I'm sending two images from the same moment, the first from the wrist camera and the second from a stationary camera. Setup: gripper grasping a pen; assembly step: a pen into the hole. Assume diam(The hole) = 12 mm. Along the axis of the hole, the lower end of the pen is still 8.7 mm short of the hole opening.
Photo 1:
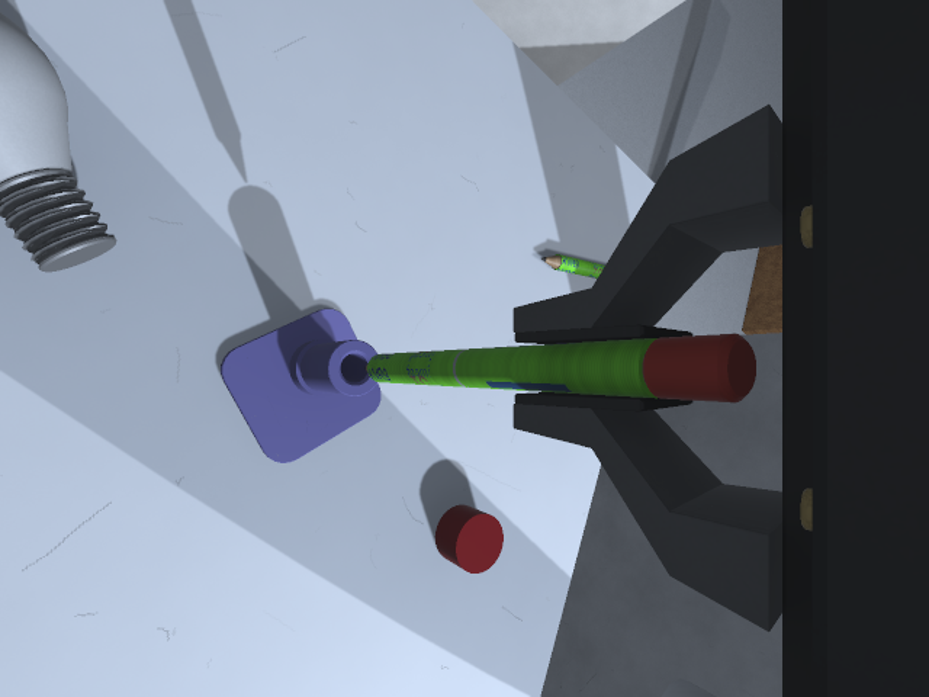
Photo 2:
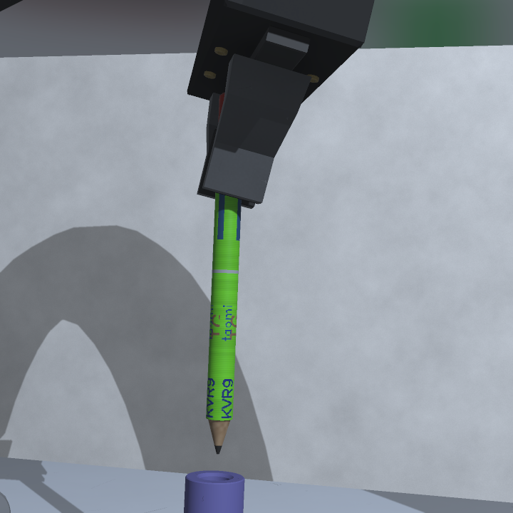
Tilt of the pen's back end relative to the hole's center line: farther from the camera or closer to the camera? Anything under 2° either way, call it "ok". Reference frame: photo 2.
ok

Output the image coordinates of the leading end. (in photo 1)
(365, 368)

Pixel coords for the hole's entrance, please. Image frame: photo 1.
(355, 368)

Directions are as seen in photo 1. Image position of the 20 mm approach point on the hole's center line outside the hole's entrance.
(376, 368)

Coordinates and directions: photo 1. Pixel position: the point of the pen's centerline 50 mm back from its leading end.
(431, 368)

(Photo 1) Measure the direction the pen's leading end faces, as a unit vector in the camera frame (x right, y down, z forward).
[-0.55, 0.00, 0.84]

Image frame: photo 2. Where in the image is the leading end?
(217, 453)

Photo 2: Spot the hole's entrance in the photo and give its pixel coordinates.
(215, 476)

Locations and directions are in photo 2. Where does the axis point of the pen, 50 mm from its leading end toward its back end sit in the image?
(223, 324)

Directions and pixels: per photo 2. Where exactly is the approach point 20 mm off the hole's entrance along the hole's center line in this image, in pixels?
(217, 424)

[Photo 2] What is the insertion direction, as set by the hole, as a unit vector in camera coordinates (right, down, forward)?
[-0.04, 1.00, -0.05]

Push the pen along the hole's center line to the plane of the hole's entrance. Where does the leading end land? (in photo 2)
(216, 476)

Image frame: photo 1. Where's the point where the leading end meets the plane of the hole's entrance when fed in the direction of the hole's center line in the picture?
(357, 368)
